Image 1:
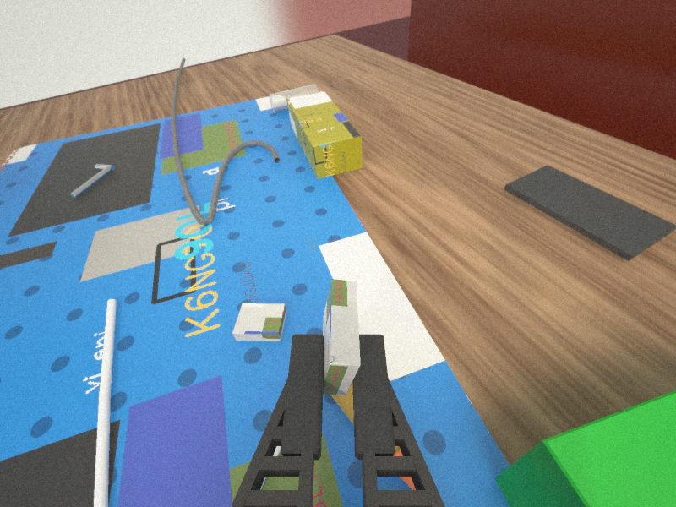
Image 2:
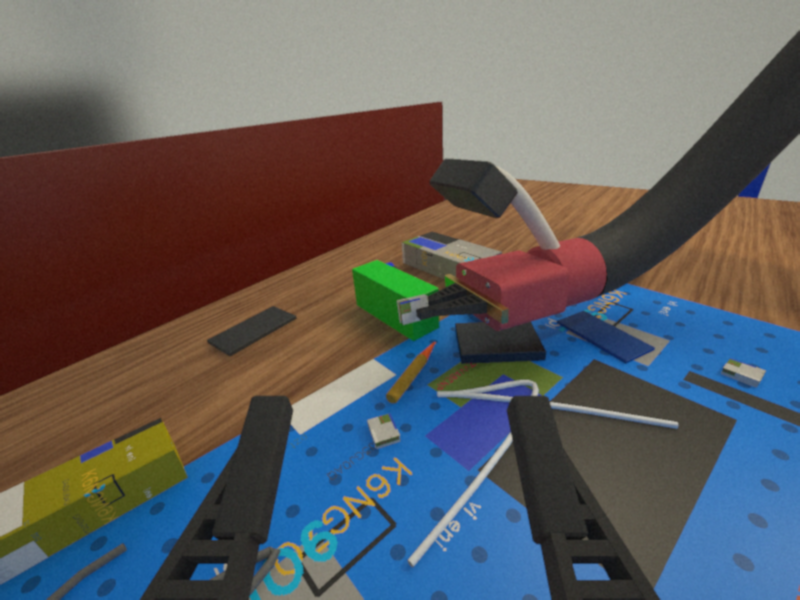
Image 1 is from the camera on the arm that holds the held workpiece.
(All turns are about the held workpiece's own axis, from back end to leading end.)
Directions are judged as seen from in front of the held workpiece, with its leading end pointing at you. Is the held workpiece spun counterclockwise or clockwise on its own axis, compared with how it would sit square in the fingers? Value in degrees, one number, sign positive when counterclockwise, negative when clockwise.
9

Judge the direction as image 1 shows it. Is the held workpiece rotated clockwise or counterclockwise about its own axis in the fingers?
clockwise

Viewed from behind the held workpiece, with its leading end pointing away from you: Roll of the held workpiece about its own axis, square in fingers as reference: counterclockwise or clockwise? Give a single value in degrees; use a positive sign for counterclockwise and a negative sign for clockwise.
-9

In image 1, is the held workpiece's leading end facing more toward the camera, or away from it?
away

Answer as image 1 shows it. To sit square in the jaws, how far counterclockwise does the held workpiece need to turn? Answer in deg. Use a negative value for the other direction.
9
